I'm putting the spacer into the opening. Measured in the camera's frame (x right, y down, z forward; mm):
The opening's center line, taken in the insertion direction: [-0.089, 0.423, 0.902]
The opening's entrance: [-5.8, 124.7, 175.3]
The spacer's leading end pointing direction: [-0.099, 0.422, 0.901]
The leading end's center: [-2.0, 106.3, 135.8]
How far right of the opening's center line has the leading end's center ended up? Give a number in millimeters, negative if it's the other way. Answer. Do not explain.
-0.1

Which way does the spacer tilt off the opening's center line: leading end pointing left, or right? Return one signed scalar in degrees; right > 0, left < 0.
-1

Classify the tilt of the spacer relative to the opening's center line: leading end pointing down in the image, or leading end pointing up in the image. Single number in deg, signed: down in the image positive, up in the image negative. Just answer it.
0
